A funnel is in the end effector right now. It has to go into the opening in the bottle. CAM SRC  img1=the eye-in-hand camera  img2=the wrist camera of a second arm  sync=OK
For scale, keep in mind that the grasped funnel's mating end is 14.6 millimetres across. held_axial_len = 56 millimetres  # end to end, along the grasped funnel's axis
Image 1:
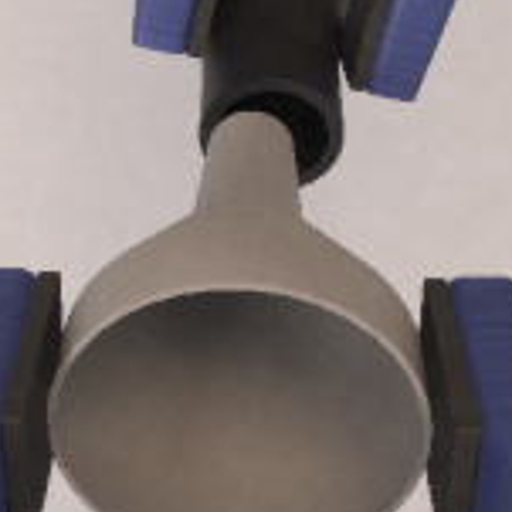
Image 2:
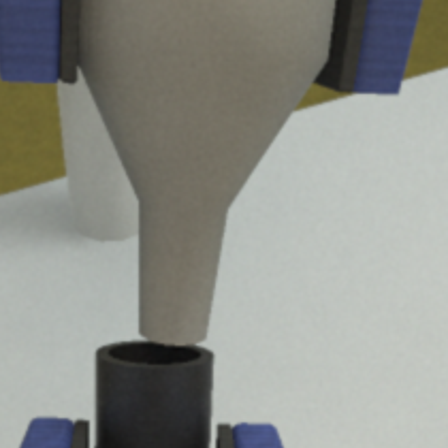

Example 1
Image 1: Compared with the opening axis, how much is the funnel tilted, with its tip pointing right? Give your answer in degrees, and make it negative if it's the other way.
1.2
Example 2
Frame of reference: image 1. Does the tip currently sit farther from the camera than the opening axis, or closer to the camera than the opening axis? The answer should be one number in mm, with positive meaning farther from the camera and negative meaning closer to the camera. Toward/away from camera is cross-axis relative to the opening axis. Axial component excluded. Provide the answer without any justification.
-1
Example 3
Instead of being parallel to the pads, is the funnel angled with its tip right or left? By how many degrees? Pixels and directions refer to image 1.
Right, 1.3 deg
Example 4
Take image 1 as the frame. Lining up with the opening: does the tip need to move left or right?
Right
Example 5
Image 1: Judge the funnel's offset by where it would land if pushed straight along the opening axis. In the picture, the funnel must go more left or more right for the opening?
More right
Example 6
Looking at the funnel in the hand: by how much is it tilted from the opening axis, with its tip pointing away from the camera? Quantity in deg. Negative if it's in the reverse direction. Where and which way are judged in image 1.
6.7
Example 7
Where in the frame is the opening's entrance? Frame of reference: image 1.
(271, 137)
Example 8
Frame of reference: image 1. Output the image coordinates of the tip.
(250, 148)
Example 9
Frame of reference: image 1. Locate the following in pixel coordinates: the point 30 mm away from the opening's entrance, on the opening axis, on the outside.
(273, 288)
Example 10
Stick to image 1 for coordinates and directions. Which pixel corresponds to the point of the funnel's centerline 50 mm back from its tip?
(239, 396)
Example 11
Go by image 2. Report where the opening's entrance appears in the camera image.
(154, 353)
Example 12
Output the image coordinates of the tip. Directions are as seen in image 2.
(172, 333)
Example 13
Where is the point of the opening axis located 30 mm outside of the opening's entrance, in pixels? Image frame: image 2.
(159, 175)
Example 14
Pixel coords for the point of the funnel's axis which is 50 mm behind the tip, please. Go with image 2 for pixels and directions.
(199, 21)
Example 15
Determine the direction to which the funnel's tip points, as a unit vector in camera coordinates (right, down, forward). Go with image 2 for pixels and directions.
[-0.06, 0.94, 0.33]
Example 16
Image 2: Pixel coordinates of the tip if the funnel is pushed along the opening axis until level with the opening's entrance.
(172, 353)
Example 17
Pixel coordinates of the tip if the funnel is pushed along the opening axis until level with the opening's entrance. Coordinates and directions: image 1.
(251, 132)
